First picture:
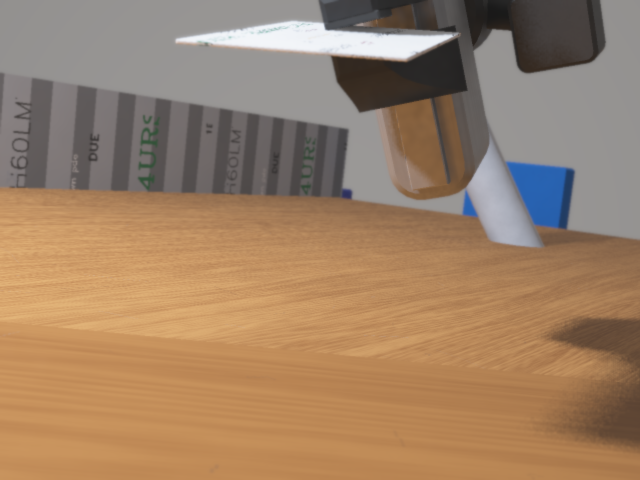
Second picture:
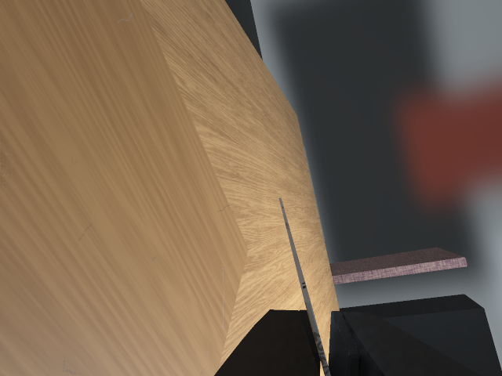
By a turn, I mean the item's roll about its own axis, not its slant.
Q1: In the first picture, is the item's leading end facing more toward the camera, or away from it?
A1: Toward

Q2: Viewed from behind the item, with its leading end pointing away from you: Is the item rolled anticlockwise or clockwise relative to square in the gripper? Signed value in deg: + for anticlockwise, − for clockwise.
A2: 16

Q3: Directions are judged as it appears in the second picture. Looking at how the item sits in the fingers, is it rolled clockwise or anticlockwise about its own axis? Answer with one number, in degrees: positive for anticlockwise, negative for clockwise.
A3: 16
